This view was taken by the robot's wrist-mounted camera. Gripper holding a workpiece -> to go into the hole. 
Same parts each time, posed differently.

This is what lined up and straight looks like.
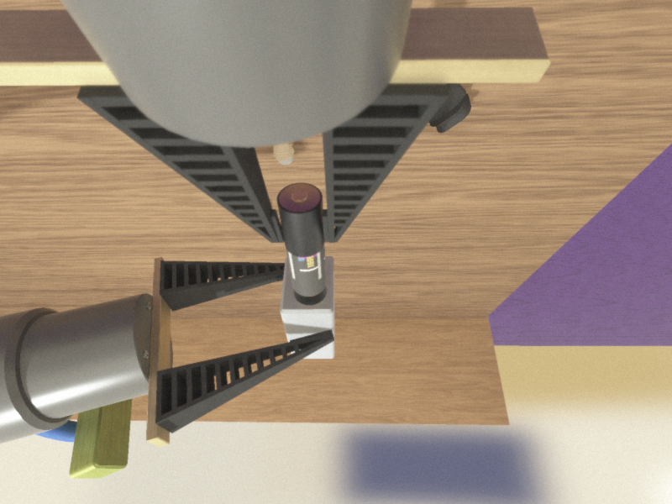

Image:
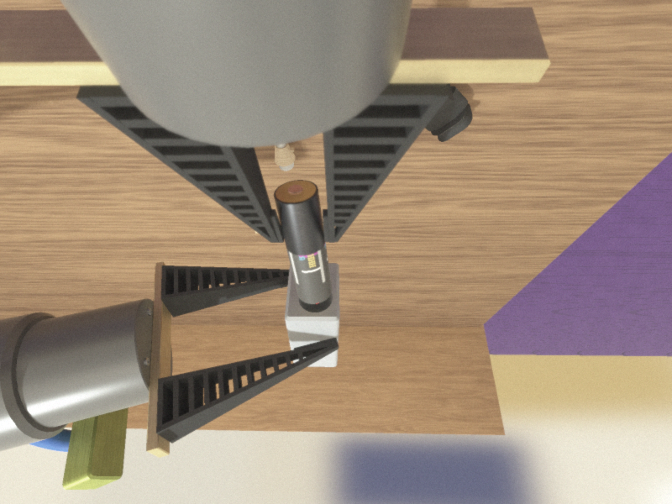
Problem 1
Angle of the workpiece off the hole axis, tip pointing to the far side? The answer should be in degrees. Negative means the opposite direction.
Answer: -9
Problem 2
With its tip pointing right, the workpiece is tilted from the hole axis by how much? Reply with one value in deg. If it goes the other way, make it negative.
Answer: +5
